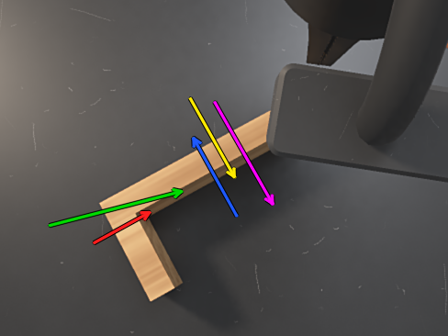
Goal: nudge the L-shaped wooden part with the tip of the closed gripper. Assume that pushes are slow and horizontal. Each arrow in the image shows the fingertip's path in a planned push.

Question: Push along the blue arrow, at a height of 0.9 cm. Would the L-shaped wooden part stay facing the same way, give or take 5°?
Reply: No.
